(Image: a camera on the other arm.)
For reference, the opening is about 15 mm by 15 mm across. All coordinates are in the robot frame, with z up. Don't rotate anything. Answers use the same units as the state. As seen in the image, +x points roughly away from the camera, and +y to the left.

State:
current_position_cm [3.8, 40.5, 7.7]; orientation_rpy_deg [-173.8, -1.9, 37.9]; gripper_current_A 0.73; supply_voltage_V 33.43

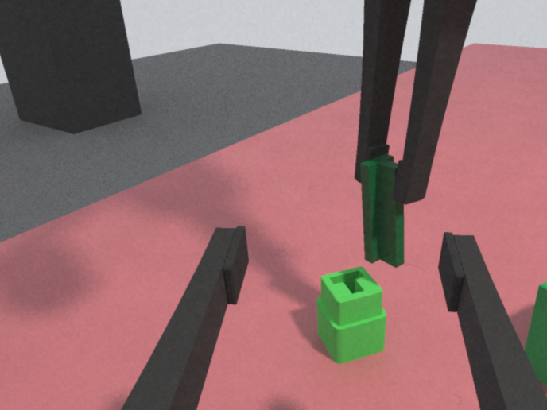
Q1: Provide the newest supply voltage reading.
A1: 33.43 V
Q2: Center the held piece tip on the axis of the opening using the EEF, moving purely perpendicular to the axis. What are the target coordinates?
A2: [4.0, 42.1, 7.7]
